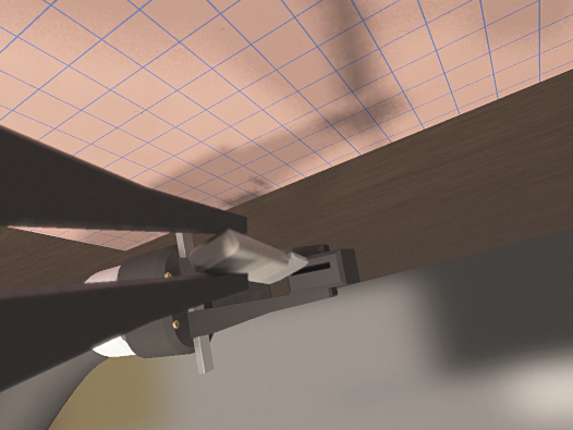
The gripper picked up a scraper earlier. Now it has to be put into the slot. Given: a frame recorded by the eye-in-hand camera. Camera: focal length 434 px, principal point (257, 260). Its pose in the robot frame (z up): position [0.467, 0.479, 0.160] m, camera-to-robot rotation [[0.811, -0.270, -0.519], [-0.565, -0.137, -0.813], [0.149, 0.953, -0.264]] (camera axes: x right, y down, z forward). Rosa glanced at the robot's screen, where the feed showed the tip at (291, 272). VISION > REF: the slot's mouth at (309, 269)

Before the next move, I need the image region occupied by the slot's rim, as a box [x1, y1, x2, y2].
[289, 261, 330, 276]
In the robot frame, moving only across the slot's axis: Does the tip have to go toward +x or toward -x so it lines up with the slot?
+x
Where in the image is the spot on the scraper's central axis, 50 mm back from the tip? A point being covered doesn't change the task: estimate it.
(262, 264)
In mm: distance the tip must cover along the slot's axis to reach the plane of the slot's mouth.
15.0 mm
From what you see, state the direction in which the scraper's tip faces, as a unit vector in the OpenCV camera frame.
[0.34, 0.10, 0.94]
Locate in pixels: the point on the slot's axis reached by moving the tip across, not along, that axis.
(297, 270)
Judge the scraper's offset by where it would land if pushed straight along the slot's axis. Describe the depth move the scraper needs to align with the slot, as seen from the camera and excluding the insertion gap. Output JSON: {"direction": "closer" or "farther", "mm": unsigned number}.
{"direction": "closer", "mm": 3.8}
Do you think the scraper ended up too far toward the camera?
No
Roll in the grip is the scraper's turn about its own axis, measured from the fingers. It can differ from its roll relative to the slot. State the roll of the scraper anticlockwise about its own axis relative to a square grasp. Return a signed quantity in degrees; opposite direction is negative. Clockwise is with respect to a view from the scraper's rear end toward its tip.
29
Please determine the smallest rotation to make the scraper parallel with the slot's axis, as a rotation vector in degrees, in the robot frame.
[3, -2, 14]
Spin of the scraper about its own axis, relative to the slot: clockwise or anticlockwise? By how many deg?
Anticlockwise, 19 degrees
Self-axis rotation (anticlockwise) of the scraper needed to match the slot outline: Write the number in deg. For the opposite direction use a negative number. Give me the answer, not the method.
-19
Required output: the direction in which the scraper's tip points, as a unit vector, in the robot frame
[-0.24, -0.97, -0.10]
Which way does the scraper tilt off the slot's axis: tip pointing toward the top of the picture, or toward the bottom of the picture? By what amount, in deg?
Down, 6 degrees
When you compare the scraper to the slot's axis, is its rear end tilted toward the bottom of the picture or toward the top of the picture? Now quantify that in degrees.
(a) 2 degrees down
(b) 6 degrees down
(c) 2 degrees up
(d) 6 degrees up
d
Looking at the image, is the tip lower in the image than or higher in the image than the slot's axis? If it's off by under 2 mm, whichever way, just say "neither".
neither
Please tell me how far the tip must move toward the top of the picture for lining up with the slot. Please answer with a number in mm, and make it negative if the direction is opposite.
0.8
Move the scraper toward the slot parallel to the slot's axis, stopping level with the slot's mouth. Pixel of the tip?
(303, 271)
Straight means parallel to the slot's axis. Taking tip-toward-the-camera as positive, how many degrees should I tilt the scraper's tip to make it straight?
13 degrees
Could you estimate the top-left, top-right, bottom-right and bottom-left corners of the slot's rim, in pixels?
(289, 269), (329, 261), (330, 268), (290, 276)
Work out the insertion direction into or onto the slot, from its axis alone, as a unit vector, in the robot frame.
[0.00, -0.99, -0.17]
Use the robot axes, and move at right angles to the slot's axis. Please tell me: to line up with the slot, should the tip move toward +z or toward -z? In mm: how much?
-z, 0.2 mm
